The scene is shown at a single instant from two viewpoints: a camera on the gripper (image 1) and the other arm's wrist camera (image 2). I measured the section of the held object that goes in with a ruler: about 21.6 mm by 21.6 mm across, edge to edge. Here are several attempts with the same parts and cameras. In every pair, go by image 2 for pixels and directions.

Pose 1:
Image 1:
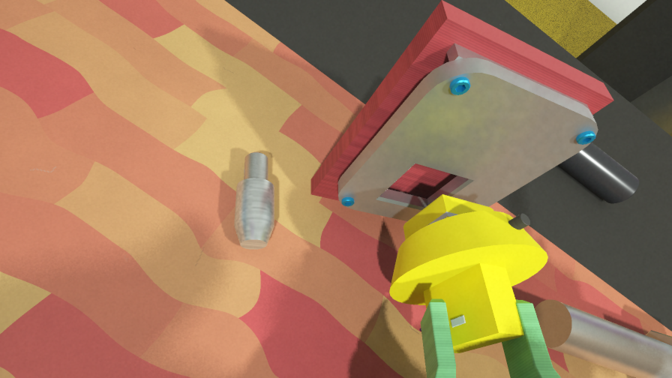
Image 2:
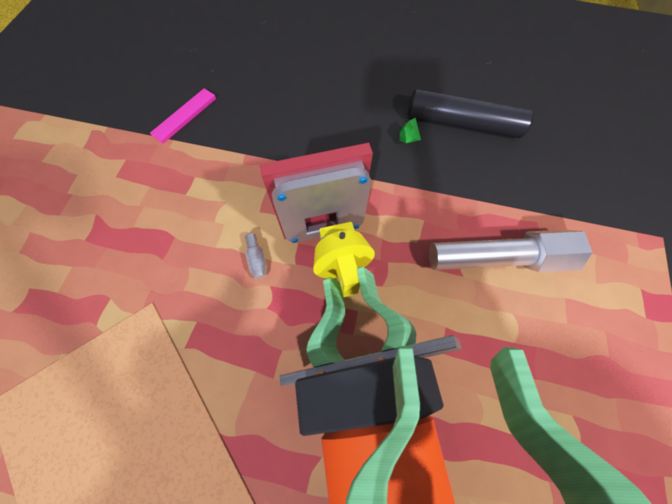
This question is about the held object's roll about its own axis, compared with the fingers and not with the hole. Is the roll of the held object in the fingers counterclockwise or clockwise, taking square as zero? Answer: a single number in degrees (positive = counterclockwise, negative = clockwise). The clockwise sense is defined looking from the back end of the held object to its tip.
-28

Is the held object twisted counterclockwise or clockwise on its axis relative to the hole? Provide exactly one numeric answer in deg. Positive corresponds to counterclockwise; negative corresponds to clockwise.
-1

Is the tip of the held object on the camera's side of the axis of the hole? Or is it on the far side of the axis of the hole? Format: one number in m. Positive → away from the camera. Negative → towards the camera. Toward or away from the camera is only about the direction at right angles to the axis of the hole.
-0.001

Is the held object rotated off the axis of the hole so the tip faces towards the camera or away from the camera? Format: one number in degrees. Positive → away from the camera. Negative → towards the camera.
2

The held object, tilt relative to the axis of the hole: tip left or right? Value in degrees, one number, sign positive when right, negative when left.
0
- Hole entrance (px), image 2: (322, 223)
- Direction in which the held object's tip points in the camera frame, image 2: [-0.25, -0.89, 0.38]

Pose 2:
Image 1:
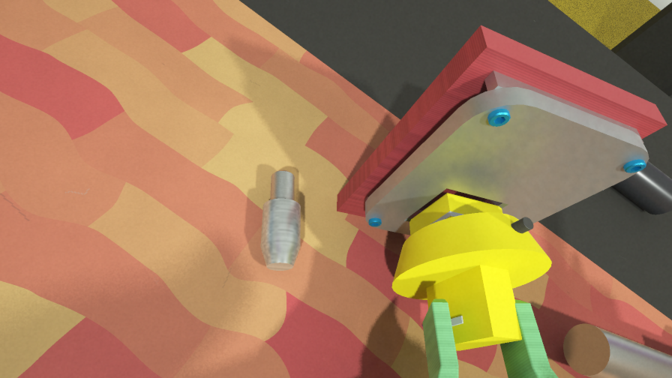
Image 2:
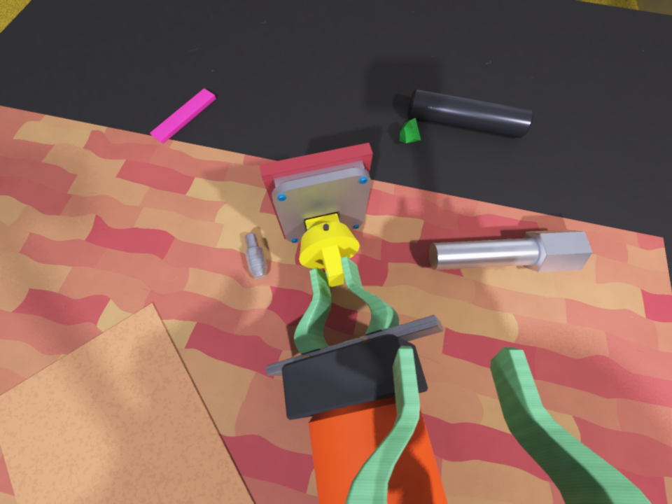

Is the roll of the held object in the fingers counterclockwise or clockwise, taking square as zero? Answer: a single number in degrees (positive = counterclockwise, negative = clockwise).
-25

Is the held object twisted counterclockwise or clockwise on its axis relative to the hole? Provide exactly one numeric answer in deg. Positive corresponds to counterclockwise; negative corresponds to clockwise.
0

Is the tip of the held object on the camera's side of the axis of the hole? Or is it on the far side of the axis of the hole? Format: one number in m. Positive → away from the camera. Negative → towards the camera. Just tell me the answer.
0.000

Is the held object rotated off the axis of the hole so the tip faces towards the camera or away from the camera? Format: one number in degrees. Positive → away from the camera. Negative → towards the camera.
0

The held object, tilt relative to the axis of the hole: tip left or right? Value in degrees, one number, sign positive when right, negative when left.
0
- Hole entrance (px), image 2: (322, 223)
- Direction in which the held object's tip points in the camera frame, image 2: [-0.24, -0.90, 0.35]

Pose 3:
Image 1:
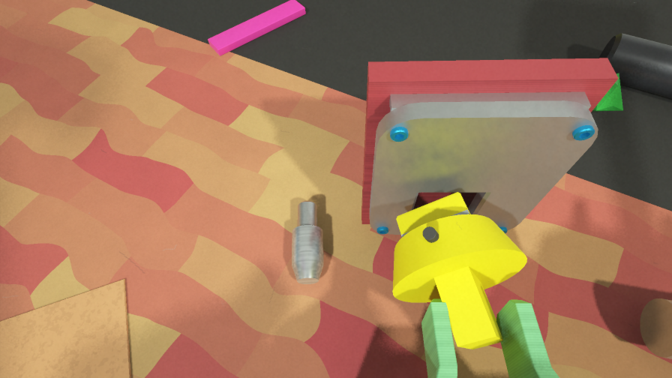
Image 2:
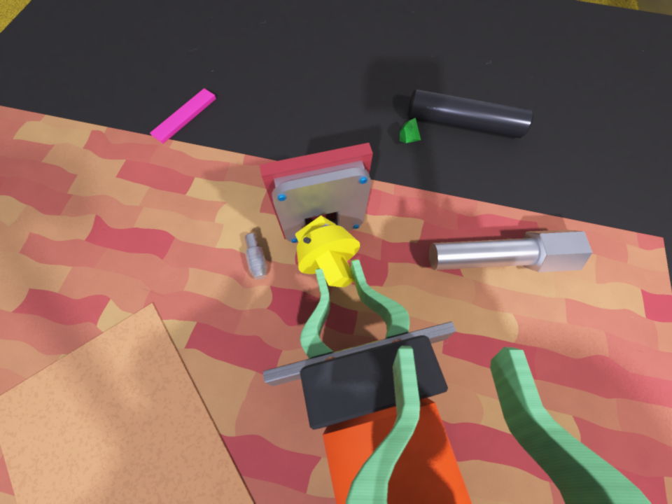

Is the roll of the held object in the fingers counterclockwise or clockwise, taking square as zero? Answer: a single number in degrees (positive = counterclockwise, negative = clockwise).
26

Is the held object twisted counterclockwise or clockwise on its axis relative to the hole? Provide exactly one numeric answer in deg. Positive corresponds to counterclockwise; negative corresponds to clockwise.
26

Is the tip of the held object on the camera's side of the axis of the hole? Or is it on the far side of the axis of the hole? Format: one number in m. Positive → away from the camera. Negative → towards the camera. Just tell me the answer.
-0.006

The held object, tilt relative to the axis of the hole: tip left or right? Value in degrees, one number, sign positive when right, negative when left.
-12
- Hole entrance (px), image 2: (322, 223)
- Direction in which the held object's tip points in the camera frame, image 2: [-0.45, -0.84, 0.32]

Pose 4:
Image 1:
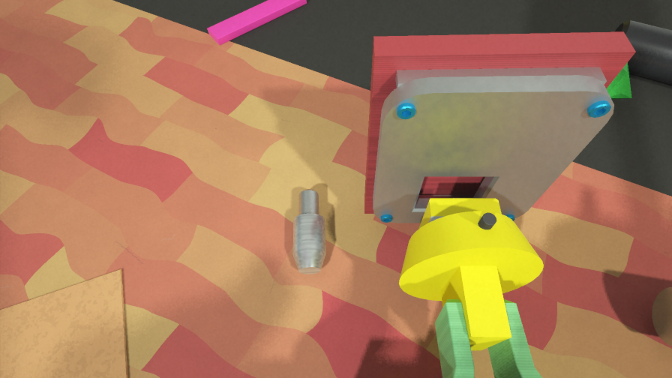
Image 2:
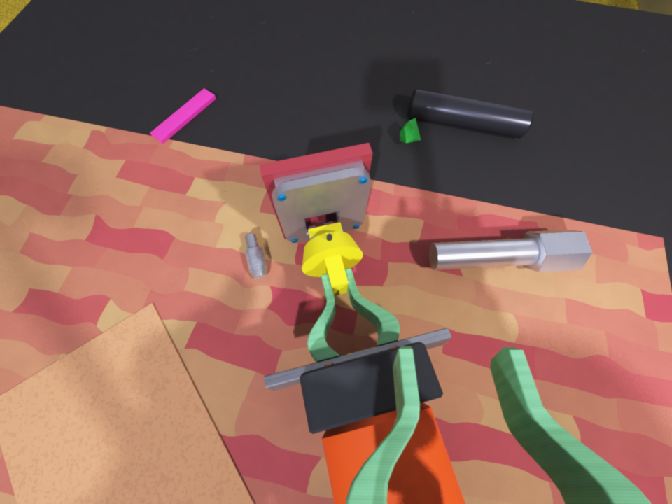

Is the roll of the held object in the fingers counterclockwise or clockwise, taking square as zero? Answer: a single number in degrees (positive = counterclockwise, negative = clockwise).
0

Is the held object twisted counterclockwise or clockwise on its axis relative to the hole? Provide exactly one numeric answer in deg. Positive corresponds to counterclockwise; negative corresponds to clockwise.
0

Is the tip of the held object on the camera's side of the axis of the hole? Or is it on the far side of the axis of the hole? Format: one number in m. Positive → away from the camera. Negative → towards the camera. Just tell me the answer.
0.000

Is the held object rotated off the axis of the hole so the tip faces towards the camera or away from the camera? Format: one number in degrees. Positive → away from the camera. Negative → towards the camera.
0

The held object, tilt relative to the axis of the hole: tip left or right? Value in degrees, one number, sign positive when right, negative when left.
0
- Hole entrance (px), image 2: (322, 223)
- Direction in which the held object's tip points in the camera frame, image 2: [-0.24, -0.90, 0.35]
